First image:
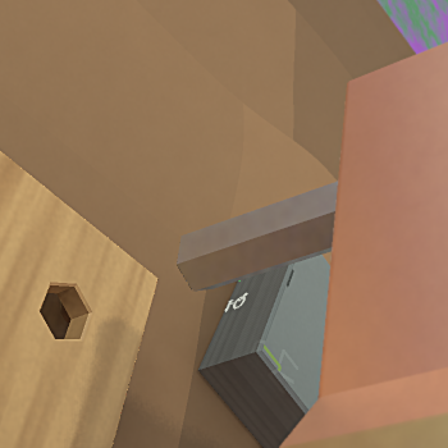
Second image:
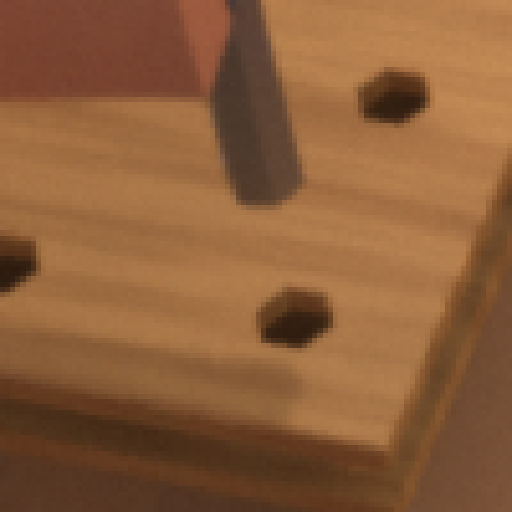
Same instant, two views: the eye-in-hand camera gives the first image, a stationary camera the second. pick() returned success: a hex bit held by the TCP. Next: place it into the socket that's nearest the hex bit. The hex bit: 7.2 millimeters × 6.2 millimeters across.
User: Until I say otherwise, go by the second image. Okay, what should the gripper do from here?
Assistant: Roll the hex bit 7.3 deg clockwise, as seen from its rear end. Then guide it straight in.
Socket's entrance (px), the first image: [66, 311]
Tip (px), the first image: [194, 263]
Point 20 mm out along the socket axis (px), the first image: [201, 261]
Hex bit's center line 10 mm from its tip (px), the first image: [269, 238]
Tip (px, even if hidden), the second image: [266, 182]
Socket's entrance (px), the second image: [293, 317]
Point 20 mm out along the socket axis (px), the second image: [264, 175]
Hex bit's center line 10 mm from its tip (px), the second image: [248, 110]
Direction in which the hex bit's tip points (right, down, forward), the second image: [0.04, 0.69, 0.72]
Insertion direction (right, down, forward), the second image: [0.02, 0.70, 0.71]
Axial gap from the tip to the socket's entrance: 19.0 mm
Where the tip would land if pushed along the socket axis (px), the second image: [294, 317]
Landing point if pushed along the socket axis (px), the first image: [67, 311]
